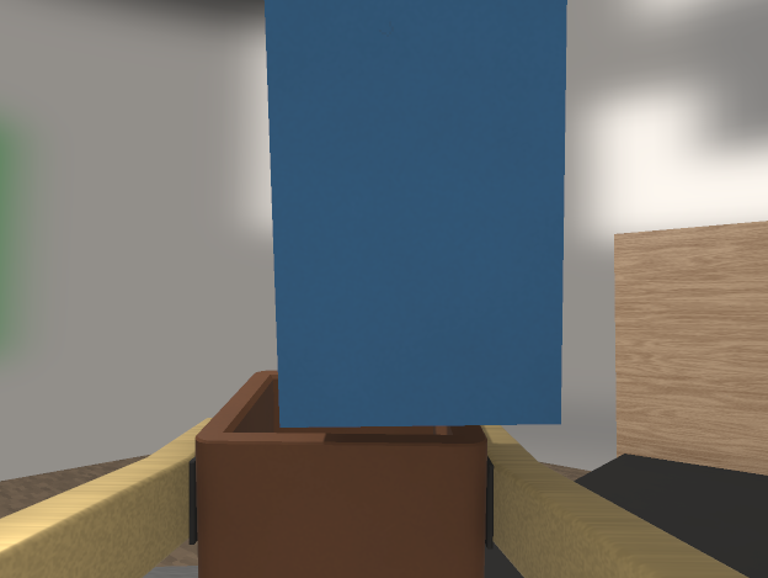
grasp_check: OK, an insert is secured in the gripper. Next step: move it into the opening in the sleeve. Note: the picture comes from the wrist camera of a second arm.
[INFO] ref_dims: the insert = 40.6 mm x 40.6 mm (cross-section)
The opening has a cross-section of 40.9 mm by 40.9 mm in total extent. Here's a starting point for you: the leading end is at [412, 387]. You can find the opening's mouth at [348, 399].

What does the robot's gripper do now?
Shift the insert 13 mm left and 20 mm to the far side. Then guide it straight in.
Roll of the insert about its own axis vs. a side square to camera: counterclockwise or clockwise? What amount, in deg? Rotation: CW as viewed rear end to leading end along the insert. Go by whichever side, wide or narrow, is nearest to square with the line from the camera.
Counterclockwise, 2.7°
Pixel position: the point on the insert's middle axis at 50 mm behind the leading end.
[409, 101]
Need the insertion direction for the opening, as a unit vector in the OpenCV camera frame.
[0.00, 1.00, 0.09]
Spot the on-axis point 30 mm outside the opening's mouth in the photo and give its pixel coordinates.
[348, 261]
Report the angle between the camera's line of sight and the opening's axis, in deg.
73.6°
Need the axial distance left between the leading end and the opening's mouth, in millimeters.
8 mm
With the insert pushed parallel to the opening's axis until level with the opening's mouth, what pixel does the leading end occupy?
[412, 432]
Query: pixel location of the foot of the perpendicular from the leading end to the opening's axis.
[348, 361]
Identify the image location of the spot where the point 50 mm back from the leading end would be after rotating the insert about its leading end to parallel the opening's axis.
[415, 102]
